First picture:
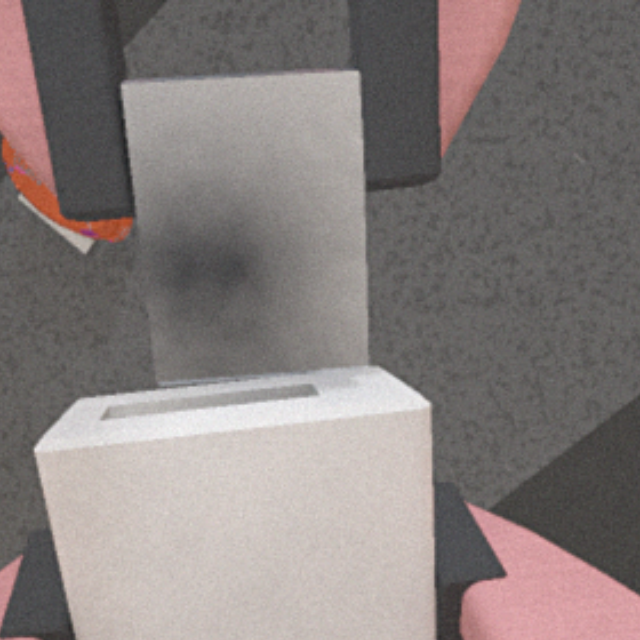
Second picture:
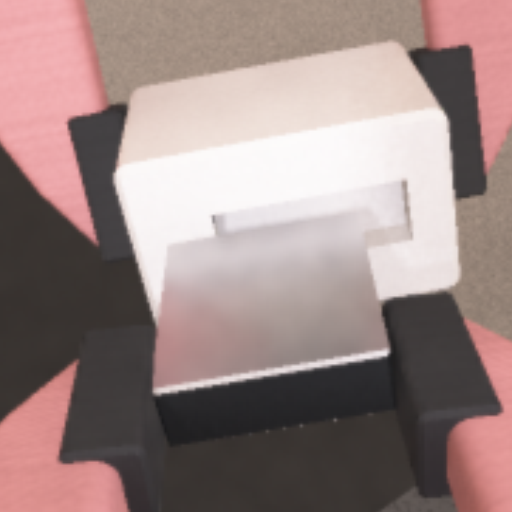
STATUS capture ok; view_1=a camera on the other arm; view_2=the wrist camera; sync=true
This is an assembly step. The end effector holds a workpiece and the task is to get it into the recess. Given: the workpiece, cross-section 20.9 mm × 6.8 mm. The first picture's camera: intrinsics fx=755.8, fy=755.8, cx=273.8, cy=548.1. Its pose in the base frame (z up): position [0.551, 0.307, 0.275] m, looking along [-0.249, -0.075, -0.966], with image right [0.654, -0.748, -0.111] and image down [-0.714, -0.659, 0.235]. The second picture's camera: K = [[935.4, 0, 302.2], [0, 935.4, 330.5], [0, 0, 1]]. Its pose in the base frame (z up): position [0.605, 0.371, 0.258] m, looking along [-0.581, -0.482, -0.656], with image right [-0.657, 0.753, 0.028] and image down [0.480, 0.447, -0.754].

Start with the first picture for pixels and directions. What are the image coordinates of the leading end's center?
(261, 374)
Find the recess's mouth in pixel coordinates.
(210, 401)
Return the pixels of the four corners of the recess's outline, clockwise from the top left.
(108, 406), (311, 383), (321, 395), (98, 420)
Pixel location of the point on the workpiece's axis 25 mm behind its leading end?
(241, 96)
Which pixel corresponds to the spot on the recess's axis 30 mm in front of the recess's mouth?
(166, 58)
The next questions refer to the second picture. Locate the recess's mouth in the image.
(313, 227)
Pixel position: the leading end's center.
(267, 252)
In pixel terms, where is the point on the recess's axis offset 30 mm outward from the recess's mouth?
(348, 385)
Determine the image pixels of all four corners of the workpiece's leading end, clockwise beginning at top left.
(167, 242), (357, 209), (365, 262), (182, 294)
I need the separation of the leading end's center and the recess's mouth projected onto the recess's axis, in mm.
2.0 mm
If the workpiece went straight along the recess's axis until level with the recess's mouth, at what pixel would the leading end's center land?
(266, 244)
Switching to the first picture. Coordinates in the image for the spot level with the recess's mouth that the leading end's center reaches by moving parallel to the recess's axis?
(263, 393)
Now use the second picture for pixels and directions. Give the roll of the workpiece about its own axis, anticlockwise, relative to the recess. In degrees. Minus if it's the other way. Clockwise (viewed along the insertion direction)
0.5
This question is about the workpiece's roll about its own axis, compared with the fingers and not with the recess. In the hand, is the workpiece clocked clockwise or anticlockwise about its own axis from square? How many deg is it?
Anticlockwise, 5.3 deg
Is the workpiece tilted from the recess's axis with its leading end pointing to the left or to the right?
Right
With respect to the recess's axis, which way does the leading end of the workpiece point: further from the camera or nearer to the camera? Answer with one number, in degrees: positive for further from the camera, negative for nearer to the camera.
-1.9
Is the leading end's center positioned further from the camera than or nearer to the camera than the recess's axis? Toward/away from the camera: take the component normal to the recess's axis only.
Further
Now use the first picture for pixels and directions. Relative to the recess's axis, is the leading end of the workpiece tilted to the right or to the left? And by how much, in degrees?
Left, 1.9 deg
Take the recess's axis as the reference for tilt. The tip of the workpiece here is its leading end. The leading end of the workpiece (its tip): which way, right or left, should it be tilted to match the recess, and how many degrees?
Right, 1.9°
